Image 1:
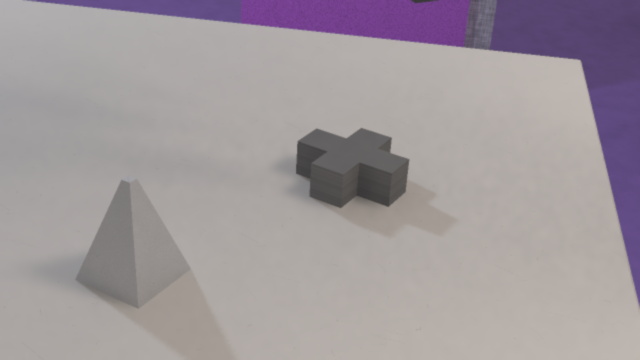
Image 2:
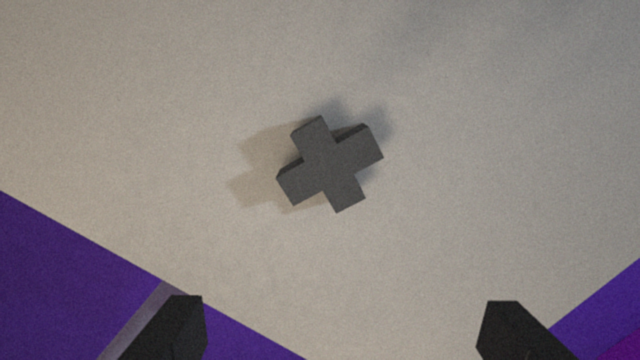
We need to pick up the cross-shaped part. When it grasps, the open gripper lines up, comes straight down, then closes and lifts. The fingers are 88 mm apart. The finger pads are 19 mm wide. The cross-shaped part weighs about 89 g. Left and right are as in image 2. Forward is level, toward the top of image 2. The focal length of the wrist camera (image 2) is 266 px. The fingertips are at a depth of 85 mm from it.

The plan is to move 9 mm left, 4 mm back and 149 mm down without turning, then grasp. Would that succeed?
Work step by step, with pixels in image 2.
Open fingertips: (266, 182) and (368, 185)
Their height above the table: 11 mm
Way in: clear.
The fingers overlap it by 17 mm from their tips.
Width at the pads: 70 mm
Once gripped, the pads press on it about 10° from head-on.
Weight: about 89 g
Center of mass: (328, 163), 19 mm horizontally from the middle of where it's gripped
The pads can hold that.
Answer: Yes

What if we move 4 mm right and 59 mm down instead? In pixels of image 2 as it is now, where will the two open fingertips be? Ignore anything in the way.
(257, 229) and (423, 233)

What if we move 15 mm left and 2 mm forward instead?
(155, 314) and (434, 318)

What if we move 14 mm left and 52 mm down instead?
(219, 237) and (394, 240)

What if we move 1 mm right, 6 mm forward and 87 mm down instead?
(261, 199) and (402, 202)

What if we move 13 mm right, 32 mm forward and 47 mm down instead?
(266, 178) and (461, 182)

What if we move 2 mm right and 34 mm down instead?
(241, 257) and (440, 261)
